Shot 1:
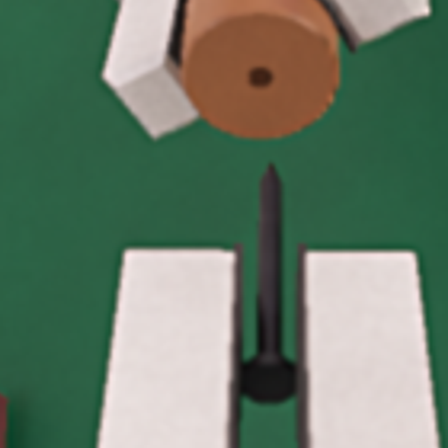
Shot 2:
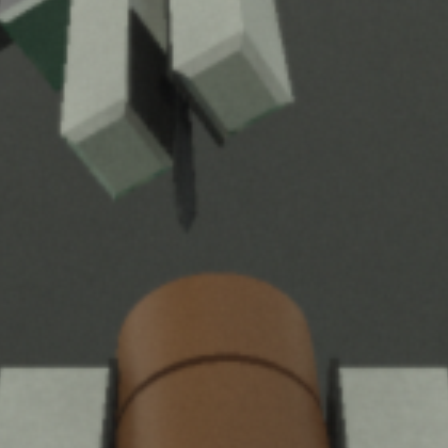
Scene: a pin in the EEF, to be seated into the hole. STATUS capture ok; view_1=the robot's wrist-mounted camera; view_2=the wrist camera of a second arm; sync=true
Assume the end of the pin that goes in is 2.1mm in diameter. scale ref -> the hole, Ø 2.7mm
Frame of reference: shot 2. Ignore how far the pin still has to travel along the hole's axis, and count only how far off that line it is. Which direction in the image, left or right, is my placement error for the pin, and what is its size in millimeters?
Left, 1.7 mm
